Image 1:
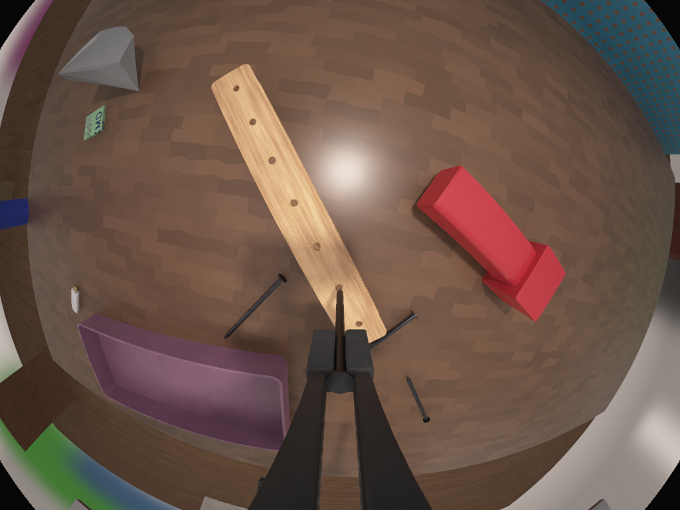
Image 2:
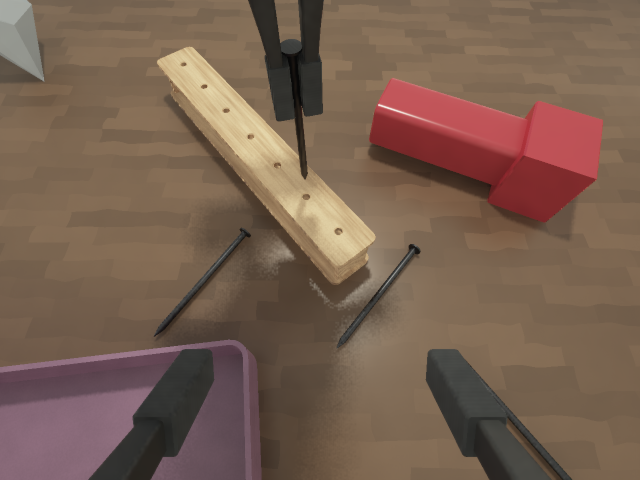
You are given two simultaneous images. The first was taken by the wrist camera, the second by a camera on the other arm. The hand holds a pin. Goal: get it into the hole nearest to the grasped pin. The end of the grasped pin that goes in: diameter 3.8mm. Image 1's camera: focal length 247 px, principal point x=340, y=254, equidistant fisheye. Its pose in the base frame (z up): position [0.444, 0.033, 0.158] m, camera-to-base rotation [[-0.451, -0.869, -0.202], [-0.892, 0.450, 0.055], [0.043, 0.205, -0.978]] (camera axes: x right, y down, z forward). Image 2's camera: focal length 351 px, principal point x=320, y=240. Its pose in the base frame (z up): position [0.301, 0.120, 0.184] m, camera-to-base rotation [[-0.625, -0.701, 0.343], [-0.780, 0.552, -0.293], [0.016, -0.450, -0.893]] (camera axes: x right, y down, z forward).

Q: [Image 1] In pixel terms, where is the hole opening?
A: x=338, y=287

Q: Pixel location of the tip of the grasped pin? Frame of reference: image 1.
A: x=339, y=289

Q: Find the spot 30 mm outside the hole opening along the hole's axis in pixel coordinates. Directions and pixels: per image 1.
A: x=341, y=307

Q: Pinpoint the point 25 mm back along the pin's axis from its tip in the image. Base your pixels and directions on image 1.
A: x=339, y=307

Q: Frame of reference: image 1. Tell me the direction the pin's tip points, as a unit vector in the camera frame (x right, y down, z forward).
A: [0.00, -0.20, 0.98]

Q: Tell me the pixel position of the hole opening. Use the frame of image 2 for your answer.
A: x=306, y=196

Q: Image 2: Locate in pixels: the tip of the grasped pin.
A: x=305, y=179

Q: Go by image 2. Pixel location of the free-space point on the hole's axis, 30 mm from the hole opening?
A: x=305, y=163

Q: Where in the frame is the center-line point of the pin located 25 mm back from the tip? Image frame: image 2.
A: x=301, y=149

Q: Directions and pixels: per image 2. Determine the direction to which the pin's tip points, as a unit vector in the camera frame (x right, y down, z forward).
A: [0.03, 0.44, 0.90]

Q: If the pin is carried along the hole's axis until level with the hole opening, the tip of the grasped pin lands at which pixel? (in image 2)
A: x=305, y=191

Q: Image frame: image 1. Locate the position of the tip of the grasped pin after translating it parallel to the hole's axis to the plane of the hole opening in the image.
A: x=339, y=283

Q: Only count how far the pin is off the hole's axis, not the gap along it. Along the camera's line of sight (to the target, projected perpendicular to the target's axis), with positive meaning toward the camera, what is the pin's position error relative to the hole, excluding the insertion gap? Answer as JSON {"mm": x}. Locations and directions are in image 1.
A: {"mm": 3.2}

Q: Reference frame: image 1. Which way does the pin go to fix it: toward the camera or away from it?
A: Away from the camera, 3.2 mm.

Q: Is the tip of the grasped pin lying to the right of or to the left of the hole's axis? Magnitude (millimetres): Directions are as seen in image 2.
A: 0.4 mm left
